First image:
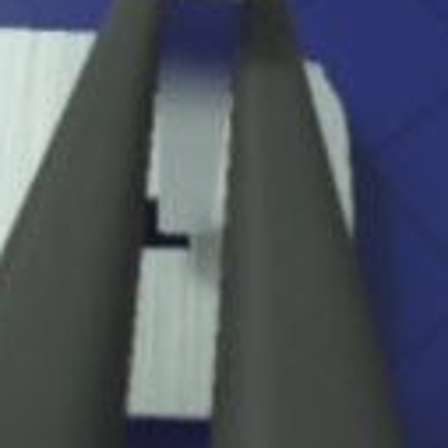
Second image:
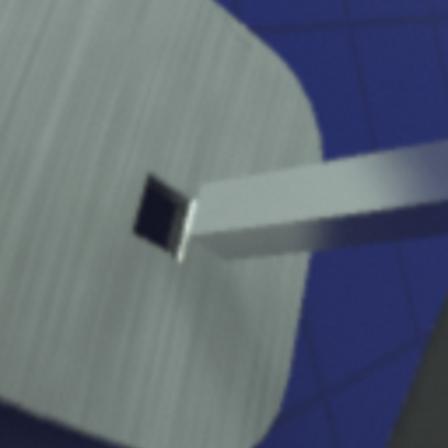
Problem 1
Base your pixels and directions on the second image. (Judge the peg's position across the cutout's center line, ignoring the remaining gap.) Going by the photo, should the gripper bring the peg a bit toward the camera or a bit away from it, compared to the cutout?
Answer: A bit toward the camera, 2.6 mm.

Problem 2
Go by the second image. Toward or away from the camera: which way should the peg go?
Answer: Toward the camera

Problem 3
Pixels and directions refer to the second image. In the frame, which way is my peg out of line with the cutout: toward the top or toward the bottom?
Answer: bottom

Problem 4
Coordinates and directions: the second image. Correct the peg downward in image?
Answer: No

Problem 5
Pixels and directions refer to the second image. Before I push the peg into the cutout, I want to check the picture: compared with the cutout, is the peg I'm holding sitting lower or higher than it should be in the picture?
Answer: lower
